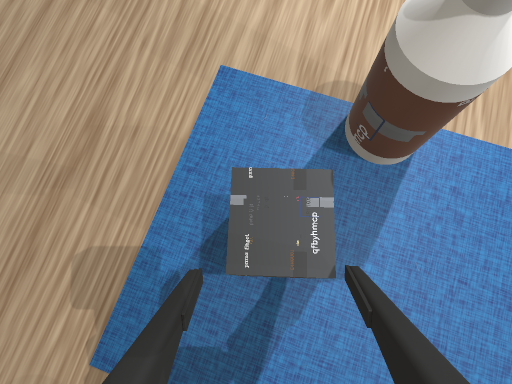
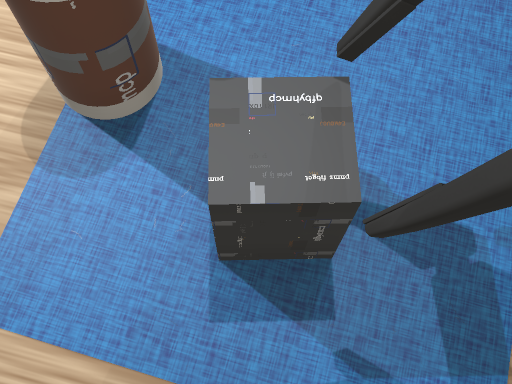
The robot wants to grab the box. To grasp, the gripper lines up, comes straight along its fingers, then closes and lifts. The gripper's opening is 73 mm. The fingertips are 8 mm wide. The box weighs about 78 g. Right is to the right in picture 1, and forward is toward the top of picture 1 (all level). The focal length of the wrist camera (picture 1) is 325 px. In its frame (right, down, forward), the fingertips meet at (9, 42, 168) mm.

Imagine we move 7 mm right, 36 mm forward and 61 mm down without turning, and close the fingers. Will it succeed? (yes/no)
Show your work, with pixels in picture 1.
Open fingertips: (231, 224) and (332, 221)
Their height above the table: 33 mm
Way in: clear.
The fingers overlap it by 63 mm from their tips.
Width at the pads: 59 mm
Once gripped, the pads press on it head-on.
Weight: about 78 g
Center of mass: (278, 230)
The pads can hold that.
Answer: yes
